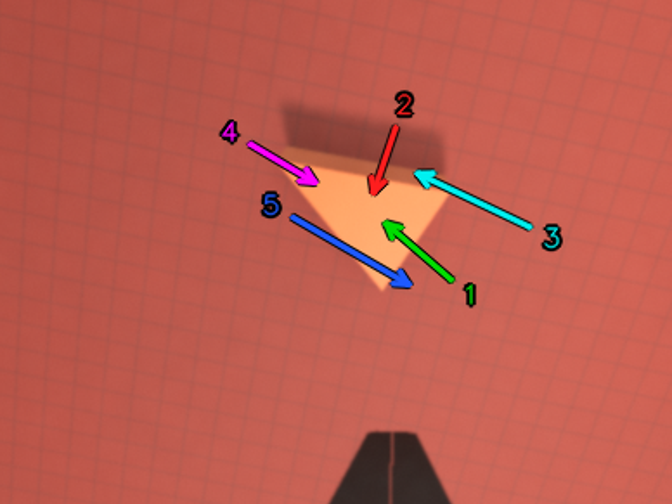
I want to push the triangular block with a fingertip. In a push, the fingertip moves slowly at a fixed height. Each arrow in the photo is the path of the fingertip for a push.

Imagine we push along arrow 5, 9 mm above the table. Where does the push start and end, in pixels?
From (292, 217) to (408, 284)

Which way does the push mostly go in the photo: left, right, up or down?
right

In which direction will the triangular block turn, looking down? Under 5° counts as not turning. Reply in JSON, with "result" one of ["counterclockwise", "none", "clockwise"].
{"result": "counterclockwise"}
